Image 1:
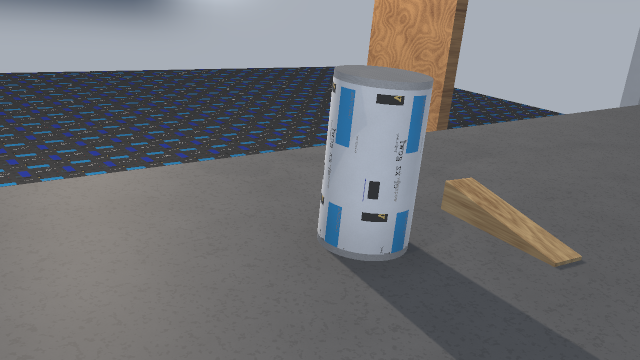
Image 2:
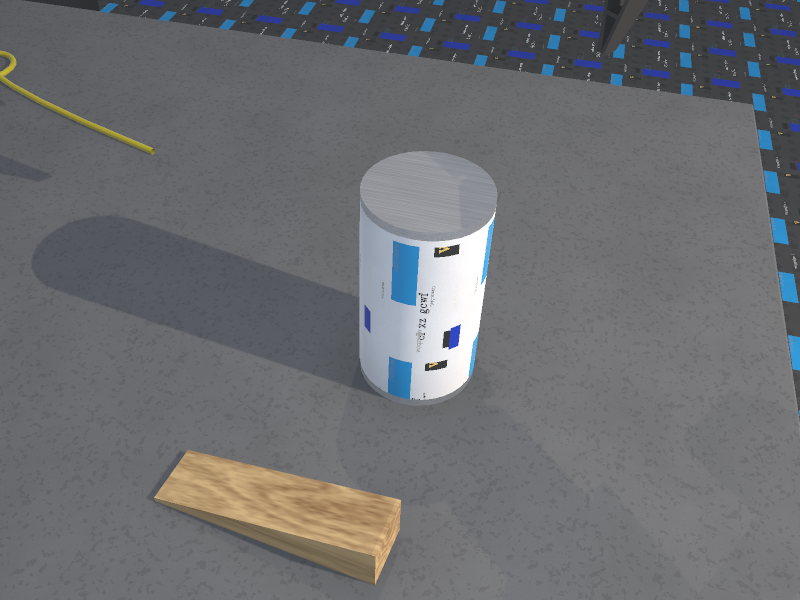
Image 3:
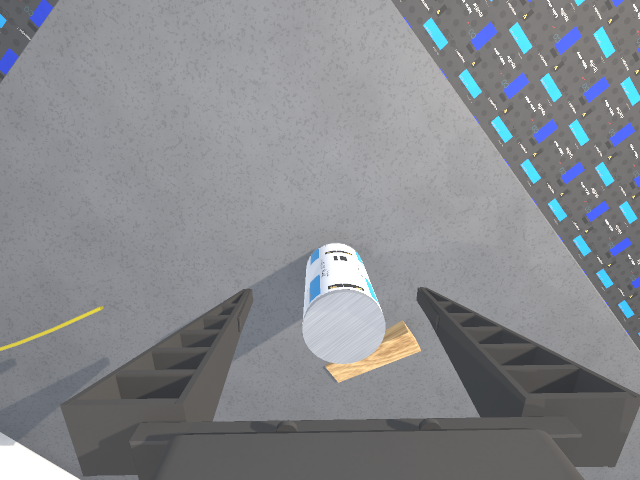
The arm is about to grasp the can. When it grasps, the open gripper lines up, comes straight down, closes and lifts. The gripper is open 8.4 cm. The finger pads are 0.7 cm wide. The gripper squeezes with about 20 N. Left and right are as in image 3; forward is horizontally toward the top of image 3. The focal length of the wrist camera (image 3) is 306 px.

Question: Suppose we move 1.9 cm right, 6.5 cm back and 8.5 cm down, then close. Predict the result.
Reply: It's held firmly, and lifts cleanly.
